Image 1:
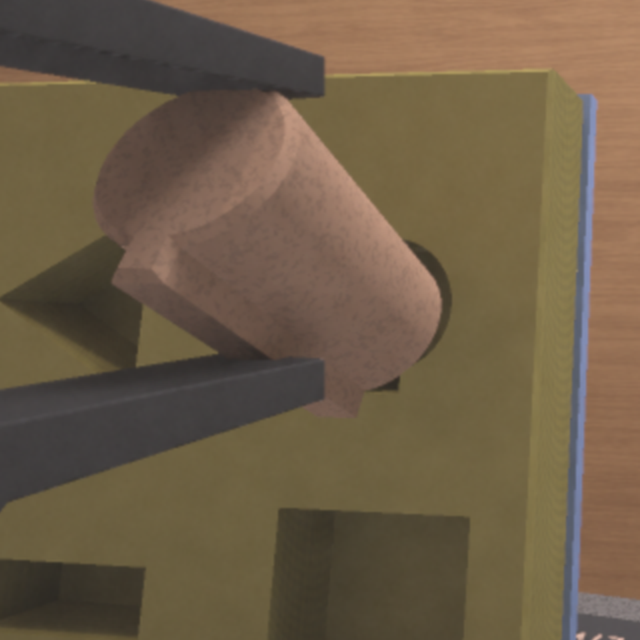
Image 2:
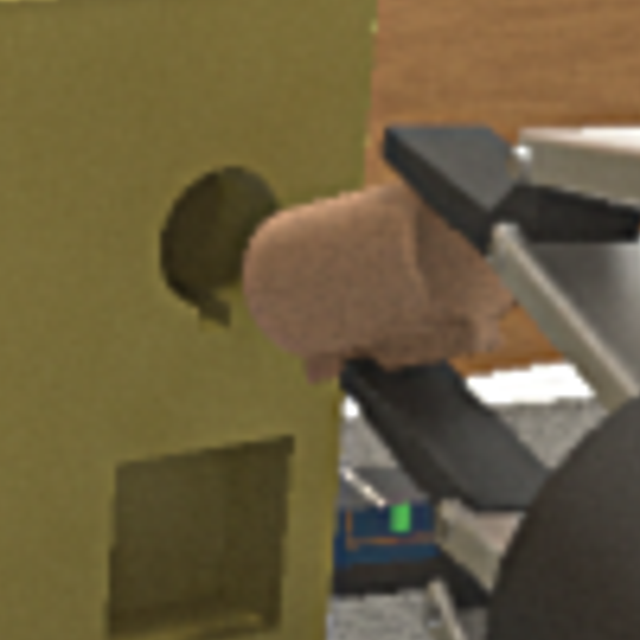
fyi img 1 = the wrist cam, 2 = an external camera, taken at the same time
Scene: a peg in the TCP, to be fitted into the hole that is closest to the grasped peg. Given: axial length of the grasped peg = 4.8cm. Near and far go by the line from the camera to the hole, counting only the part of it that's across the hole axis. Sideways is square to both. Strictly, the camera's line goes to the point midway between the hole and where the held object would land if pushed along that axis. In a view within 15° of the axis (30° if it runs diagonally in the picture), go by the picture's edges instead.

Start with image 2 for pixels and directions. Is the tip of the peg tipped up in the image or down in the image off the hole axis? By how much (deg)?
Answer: Down, 21°

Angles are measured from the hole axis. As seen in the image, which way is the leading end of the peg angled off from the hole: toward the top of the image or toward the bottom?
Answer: bottom

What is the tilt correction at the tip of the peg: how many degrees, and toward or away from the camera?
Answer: 11° toward the camera

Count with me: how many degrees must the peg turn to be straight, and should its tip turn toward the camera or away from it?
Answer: 11 degrees, toward the camera.

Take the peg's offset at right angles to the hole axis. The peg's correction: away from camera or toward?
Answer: Toward the camera.

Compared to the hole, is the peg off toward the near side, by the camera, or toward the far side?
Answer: Toward the far side, 7 mm.
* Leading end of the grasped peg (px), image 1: (370, 324)
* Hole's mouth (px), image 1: (388, 304)
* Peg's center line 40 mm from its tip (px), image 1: (229, 191)
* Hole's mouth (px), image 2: (221, 238)
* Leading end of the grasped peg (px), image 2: (302, 284)
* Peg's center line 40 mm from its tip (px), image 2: (443, 251)
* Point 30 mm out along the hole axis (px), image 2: (323, 287)
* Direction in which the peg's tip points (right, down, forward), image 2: [-0.46, 0.14, 0.87]
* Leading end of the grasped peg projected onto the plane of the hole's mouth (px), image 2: (247, 258)
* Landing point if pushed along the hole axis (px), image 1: (416, 326)
